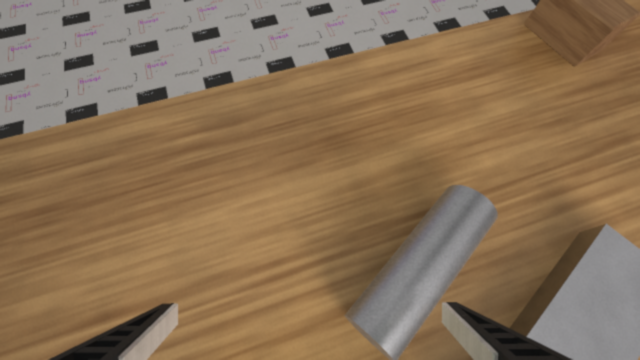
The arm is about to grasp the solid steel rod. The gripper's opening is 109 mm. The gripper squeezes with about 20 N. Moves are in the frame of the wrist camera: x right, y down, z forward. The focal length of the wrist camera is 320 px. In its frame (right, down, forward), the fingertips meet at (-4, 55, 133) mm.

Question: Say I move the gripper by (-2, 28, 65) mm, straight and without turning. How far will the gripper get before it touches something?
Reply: About 24 mm
